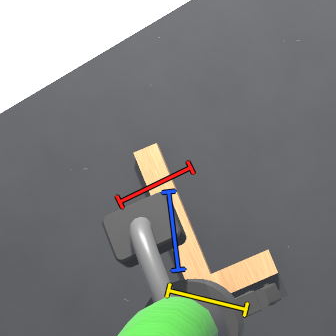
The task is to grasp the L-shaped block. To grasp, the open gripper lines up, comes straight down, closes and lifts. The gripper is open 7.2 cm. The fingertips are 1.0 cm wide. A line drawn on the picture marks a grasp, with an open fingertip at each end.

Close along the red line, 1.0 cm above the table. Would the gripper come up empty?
No
